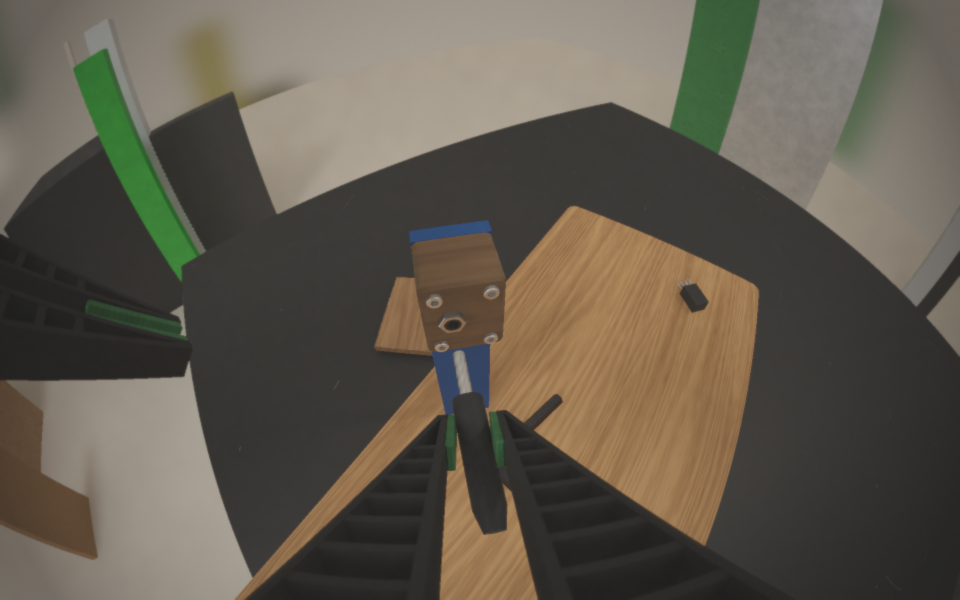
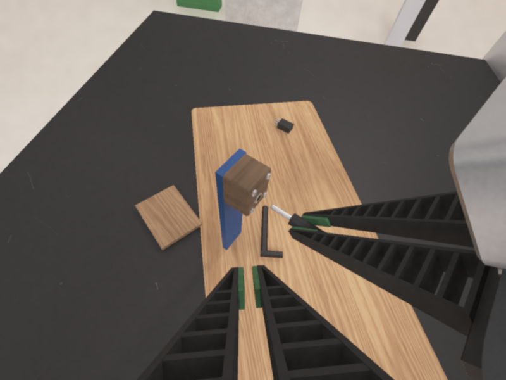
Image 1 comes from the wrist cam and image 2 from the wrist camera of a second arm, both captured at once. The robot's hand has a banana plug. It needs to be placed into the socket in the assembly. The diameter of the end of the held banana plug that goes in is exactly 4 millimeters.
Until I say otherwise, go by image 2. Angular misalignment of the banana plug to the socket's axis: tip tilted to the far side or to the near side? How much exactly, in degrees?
0°
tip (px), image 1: [458, 352]
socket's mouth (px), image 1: [452, 325]
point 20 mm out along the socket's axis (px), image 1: [462, 373]
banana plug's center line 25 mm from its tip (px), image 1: [471, 419]
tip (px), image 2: [271, 206]
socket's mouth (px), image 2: [258, 198]
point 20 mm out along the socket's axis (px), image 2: [280, 211]
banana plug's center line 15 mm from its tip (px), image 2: [287, 216]
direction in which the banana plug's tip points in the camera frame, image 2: [-0.82, -0.50, 0.28]
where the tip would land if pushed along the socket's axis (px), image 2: [258, 198]
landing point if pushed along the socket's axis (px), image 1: [453, 325]
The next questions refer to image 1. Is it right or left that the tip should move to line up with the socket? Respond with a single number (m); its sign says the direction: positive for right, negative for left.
0.000
